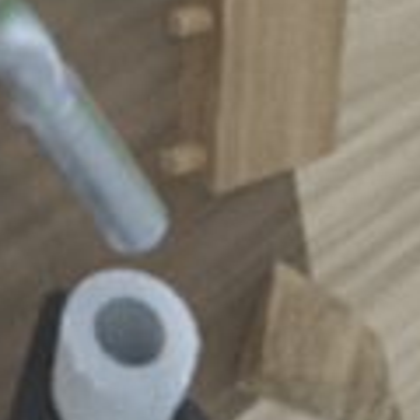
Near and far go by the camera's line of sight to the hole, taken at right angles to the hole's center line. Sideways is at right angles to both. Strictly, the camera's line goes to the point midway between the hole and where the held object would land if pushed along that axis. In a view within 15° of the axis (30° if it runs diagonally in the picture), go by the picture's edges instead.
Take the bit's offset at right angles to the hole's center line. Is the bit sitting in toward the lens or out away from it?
out

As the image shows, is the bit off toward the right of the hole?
No

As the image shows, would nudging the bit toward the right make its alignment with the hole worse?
No

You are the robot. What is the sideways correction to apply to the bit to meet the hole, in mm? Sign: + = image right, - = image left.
+3.3 mm

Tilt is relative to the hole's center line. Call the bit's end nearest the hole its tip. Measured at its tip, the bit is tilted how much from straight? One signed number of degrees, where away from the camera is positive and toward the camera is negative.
+11.4°

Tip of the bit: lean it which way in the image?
Left

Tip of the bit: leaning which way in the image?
Right
